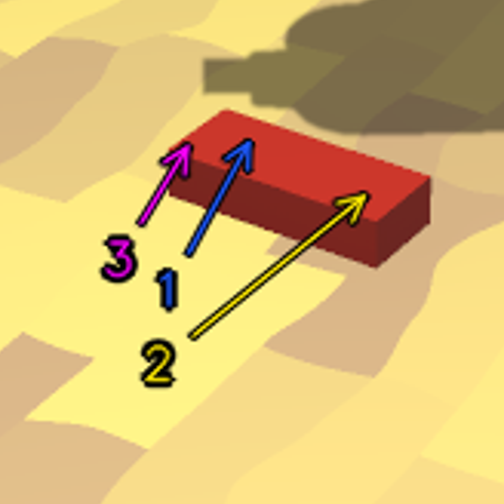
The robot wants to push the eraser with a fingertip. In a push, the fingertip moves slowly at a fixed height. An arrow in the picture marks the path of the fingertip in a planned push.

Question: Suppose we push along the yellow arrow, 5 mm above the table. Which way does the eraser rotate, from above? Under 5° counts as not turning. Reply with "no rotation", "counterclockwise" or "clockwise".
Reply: counterclockwise
